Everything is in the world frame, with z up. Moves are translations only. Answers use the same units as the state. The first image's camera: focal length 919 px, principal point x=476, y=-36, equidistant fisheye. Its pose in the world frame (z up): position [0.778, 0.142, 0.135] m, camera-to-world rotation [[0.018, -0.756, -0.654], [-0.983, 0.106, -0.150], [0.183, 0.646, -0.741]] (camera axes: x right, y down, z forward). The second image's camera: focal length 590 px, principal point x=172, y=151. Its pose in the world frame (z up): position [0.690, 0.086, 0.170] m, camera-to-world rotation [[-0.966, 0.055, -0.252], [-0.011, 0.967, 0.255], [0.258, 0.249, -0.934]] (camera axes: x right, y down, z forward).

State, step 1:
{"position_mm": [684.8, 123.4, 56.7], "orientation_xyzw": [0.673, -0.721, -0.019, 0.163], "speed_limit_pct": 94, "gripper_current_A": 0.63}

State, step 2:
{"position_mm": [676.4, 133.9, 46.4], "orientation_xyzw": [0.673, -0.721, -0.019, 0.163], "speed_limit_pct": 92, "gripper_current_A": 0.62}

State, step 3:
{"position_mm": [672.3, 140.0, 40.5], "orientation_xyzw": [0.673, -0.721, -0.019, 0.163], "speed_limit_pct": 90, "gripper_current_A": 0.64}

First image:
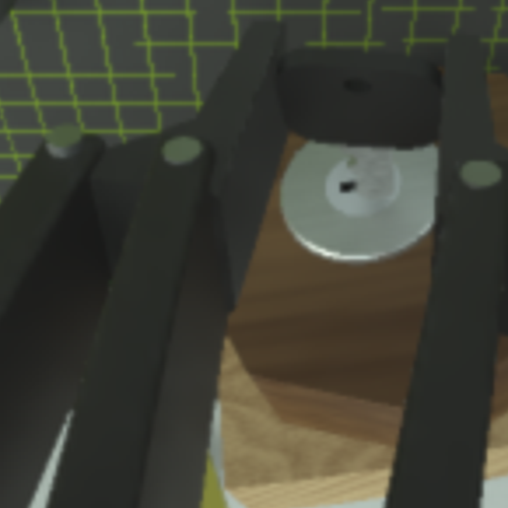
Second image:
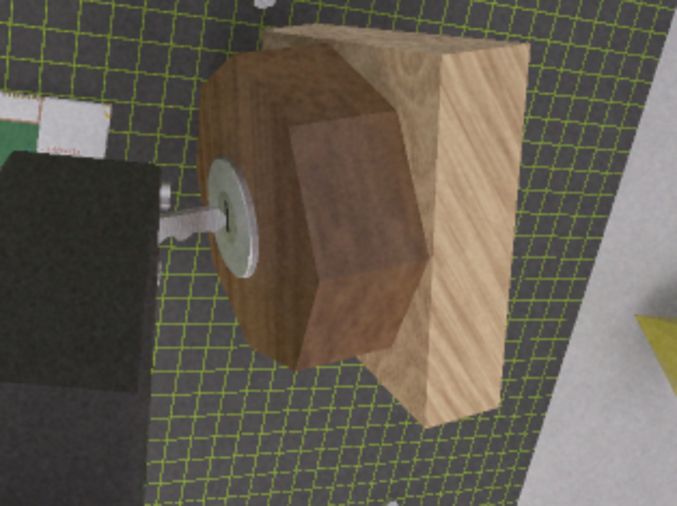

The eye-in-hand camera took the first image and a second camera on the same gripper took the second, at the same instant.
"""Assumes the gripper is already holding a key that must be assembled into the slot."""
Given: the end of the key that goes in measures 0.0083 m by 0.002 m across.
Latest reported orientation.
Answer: [0.673, -0.721, -0.019, 0.163]
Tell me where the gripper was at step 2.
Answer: [676.4, 133.9, 46.4]
